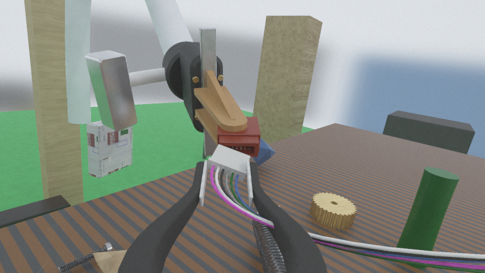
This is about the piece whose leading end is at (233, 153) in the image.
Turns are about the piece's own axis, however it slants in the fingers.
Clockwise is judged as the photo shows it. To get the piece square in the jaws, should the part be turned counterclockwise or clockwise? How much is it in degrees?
counterclockwise, 14 degrees
